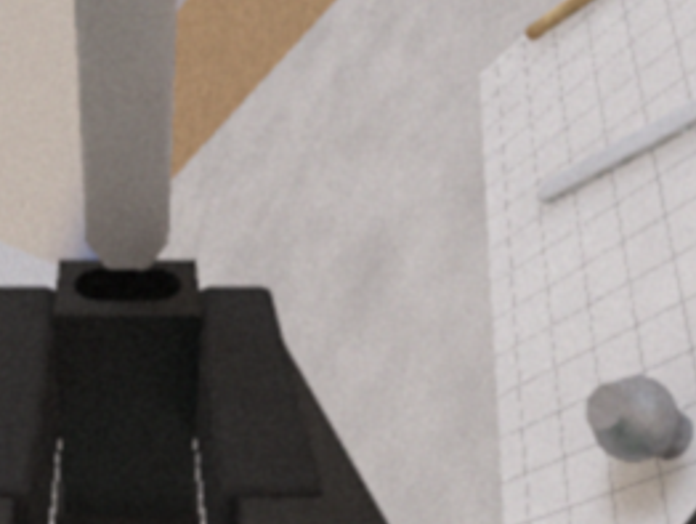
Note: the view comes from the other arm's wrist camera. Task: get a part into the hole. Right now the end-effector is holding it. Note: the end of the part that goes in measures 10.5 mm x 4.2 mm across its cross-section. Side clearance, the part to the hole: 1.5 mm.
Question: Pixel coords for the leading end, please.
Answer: [127, 262]
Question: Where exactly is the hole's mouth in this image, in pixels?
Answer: [127, 284]
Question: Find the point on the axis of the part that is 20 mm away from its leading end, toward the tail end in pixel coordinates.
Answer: [126, 135]
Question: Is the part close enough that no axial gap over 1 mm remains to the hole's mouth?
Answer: Yes
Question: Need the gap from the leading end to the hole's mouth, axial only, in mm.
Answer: 0.4
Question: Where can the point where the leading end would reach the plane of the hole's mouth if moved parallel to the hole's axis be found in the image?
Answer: [127, 264]
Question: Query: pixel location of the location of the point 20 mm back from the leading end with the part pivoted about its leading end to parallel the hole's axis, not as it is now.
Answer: [127, 121]
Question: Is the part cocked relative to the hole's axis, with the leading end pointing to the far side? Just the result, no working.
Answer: Yes
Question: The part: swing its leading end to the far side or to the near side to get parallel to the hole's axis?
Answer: Near side
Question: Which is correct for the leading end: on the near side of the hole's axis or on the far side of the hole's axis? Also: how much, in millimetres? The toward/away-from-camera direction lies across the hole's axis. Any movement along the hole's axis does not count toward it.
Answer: 4.3 mm to the far side
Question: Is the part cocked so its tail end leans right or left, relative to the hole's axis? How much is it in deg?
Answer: 0 degrees
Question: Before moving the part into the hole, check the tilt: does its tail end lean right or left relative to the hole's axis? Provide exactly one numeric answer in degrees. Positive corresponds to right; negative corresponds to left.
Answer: 0
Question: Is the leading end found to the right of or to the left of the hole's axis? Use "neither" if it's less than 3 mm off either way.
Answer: neither
